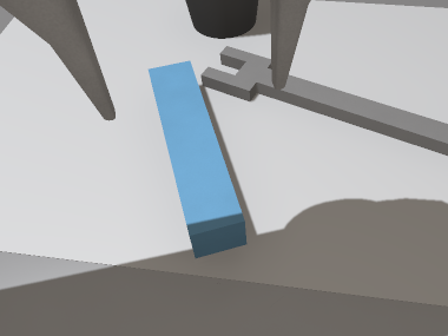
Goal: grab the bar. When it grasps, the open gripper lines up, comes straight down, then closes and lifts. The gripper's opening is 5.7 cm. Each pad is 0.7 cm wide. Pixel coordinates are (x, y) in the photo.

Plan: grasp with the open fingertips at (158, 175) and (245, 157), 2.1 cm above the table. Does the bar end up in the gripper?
Yes
